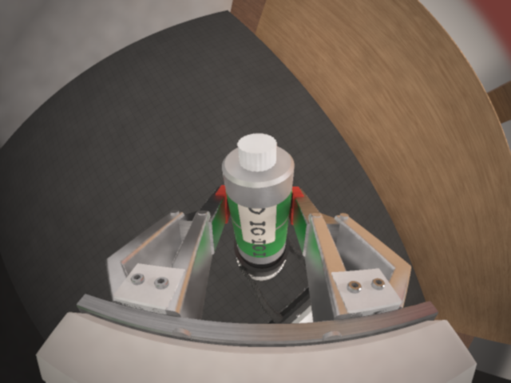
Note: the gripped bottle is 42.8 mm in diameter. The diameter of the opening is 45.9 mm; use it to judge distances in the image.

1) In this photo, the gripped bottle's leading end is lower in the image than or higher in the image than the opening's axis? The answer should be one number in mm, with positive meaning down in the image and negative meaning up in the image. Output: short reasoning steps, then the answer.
Leading end at (261, 243), opening at (261, 244)
Gap along the axis ≈ 25.0 mm
Pushed straight in, it lands at (261, 250)
Its miss has a component of 5.7 px down in the image
Scale that way ≈ 0.95 px/mm
Offset = 5.7 / 0.95 = 6.0 mm
Final answer: 6.0
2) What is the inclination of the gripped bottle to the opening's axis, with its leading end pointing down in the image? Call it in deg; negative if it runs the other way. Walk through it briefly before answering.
Leading end at (261, 243)
50 mm back along its center line: (259, 207)
If it were straight, that would be at (262, 224)
The difference has a component of 18.4 px up in the image
At about 1.32 px/mm, that's 18.4 / 1.32 = 13.9 mm
Its back end leans asin(13.9 / 50) = 16° that way, so its leading end points down in the image
Final answer: 16
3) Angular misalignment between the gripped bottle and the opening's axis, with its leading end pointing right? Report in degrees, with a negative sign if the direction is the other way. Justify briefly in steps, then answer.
Leading end at (261, 243)
50 mm back along its center line: (259, 207)
If it were straight, that would be at (262, 224)
The difference has a component of 2.2 px left
At about 1.43 px/mm, that's 2.2 / 1.43 = 1.5 mm
Its back end leans asin(1.5 / 50) = 2° that way, so its leading end points right
Final answer: 2
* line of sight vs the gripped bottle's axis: 32°
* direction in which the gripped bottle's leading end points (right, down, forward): [0.03, 0.69, 0.73]
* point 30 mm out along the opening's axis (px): (262, 235)
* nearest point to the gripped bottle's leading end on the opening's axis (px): (262, 237)
